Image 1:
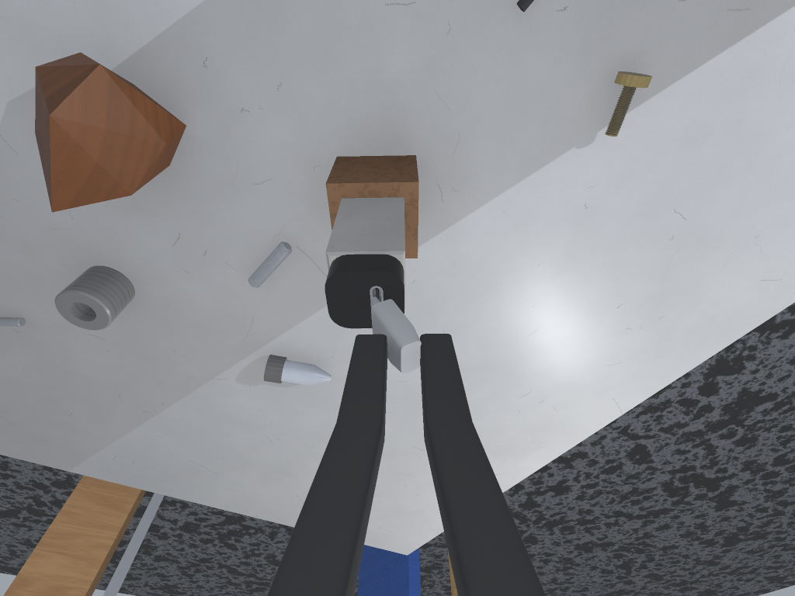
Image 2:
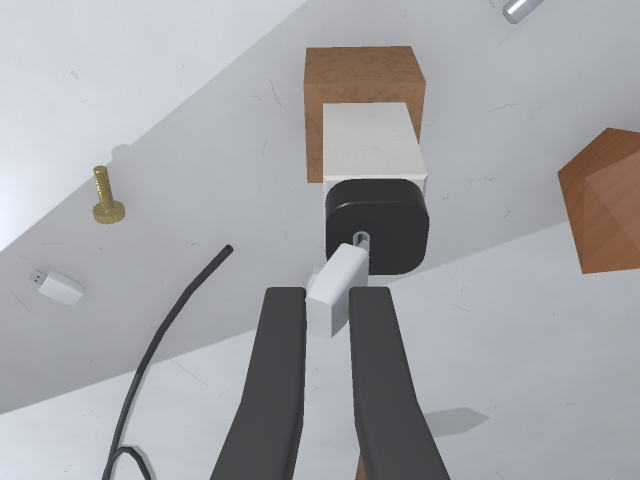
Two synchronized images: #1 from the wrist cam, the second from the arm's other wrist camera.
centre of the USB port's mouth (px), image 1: x=376, y=298
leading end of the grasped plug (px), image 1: x=374, y=305
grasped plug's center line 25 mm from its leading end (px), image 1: x=407, y=352
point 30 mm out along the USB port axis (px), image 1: x=371, y=360
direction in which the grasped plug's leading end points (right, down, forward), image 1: [-0.44, -0.55, 0.71]
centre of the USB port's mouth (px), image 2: x=361, y=246
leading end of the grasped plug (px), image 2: x=365, y=252
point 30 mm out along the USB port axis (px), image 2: x=368, y=329
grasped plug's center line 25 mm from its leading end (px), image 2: x=322, y=312
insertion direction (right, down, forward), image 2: [0.01, -0.62, 0.78]
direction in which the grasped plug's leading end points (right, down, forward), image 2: [0.45, -0.55, 0.70]
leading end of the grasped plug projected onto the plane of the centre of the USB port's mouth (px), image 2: x=364, y=243
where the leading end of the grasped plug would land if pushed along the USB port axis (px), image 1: x=374, y=299
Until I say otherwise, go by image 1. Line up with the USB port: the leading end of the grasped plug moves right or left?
right
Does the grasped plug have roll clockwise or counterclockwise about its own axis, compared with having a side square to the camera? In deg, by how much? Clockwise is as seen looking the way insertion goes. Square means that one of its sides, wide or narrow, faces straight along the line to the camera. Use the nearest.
clockwise, 24.3 deg
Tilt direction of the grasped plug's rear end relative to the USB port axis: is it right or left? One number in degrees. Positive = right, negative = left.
26.7
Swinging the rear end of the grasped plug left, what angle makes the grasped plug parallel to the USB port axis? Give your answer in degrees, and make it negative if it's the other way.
26.7
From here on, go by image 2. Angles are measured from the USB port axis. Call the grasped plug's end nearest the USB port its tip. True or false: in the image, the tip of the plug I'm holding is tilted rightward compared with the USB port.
True
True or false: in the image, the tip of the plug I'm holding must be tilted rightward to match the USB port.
False
